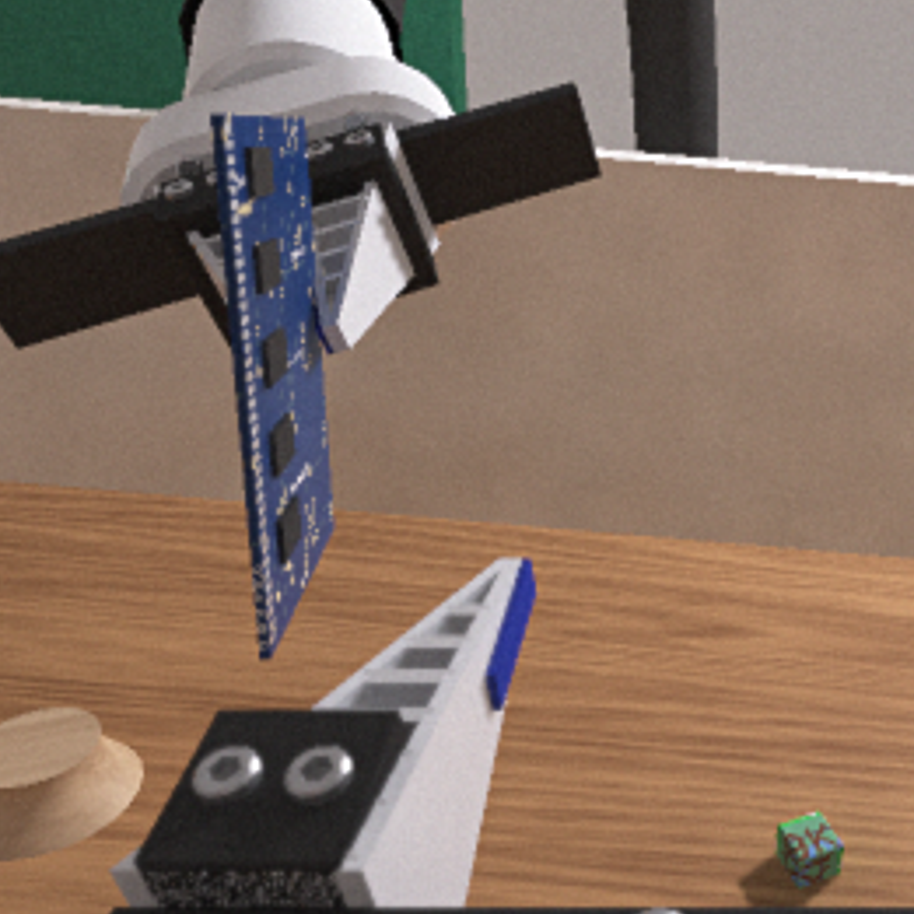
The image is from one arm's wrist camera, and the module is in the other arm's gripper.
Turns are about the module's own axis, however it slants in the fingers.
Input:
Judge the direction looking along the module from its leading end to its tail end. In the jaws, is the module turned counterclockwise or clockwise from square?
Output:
Clockwise

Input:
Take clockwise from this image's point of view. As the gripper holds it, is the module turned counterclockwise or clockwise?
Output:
Clockwise

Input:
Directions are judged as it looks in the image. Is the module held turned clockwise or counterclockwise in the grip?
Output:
Clockwise

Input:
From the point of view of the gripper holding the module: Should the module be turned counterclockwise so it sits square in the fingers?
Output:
No
